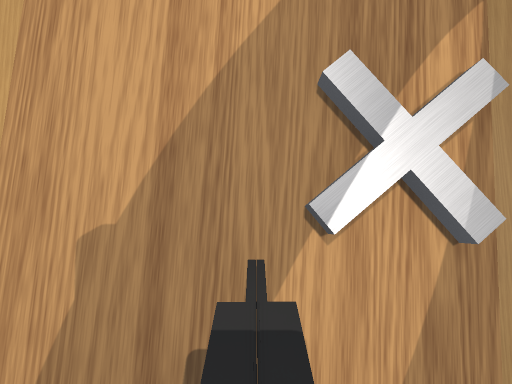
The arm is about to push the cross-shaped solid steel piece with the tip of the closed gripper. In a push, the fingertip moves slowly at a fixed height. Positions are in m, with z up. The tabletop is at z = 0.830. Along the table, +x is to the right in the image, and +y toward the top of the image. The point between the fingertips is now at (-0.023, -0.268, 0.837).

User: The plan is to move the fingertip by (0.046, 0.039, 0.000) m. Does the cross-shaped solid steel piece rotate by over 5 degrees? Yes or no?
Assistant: No

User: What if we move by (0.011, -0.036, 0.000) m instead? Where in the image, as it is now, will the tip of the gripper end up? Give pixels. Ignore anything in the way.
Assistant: (277, 345)

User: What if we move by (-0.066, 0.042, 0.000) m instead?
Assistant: (132, 192)

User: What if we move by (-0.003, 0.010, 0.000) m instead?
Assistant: (250, 253)
